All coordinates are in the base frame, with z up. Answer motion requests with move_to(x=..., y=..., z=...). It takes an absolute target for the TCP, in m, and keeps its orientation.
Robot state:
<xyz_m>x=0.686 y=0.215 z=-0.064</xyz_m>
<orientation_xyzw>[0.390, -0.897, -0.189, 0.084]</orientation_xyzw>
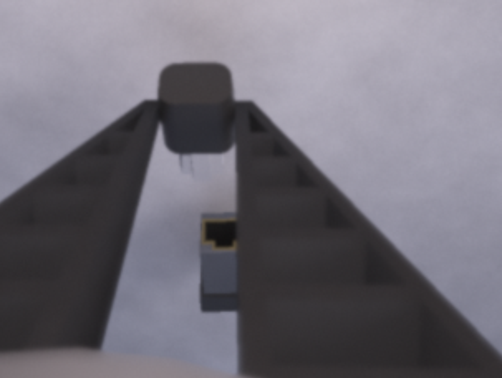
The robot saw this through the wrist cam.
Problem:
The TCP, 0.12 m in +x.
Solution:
move_to(x=0.806, y=0.215, z=-0.064)
